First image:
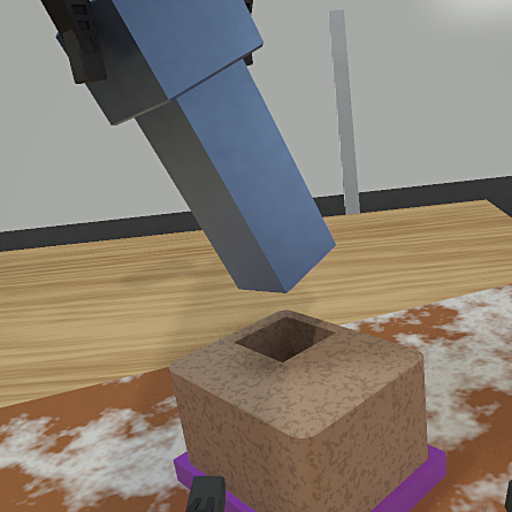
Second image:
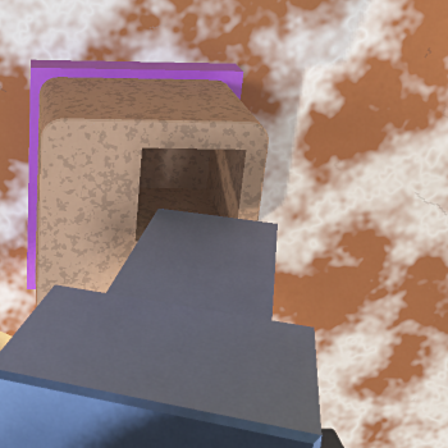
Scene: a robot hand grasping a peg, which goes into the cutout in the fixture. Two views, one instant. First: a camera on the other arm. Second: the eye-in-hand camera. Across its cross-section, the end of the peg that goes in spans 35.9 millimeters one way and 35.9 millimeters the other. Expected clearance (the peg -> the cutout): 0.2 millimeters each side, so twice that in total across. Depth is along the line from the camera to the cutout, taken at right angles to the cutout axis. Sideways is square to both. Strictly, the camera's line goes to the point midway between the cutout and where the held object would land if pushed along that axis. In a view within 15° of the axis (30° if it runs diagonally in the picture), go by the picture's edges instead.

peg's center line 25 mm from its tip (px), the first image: (261, 222)
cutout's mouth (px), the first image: (284, 337)
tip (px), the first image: (286, 267)
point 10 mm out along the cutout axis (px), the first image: (282, 319)
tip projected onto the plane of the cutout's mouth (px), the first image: (296, 341)
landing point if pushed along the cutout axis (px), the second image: (188, 217)
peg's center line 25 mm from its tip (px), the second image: (203, 300)
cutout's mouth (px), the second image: (189, 196)
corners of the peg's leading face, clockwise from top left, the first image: (238, 289), (286, 245), (336, 245), (286, 293)
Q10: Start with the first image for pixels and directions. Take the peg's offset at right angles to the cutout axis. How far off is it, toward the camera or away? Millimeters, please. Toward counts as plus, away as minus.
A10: +6 mm
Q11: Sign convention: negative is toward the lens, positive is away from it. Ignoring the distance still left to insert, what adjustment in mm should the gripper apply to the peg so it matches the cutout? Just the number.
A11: 6
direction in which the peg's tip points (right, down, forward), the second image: [0.31, -0.18, 0.94]
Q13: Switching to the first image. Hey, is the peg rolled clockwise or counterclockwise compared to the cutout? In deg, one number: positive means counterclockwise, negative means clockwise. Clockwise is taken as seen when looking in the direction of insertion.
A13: 0
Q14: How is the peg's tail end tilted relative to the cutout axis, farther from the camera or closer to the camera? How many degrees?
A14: 5 deg closer
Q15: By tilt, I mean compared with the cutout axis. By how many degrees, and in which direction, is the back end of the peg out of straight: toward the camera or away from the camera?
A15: 5°, toward the camera
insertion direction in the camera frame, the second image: [-0.01, -0.35, 0.94]
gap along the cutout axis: 38 mm
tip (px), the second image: (211, 271)
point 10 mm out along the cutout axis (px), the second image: (195, 208)
